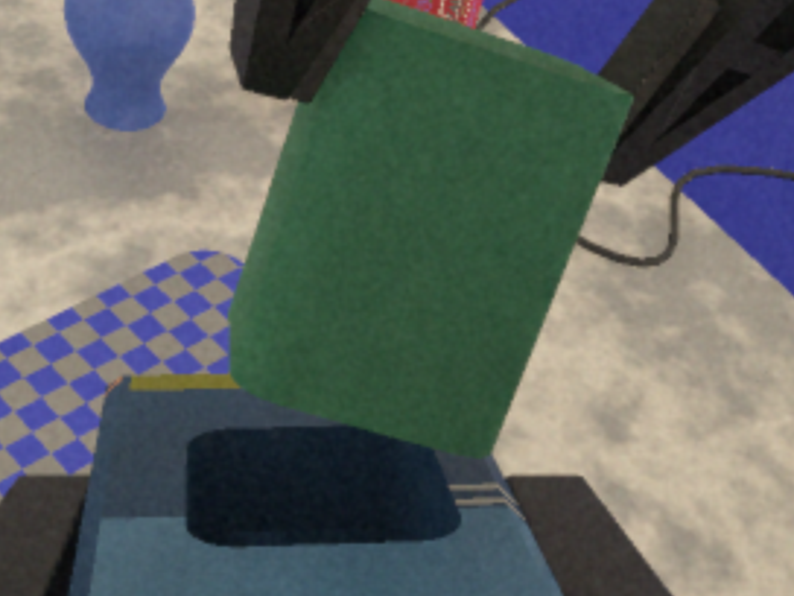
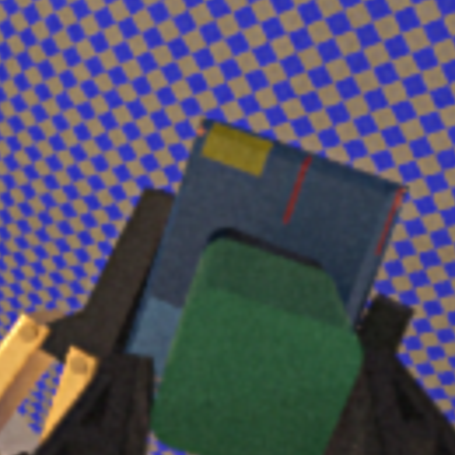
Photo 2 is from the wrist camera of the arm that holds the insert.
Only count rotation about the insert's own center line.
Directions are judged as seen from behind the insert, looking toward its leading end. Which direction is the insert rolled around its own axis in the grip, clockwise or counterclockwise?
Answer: clockwise
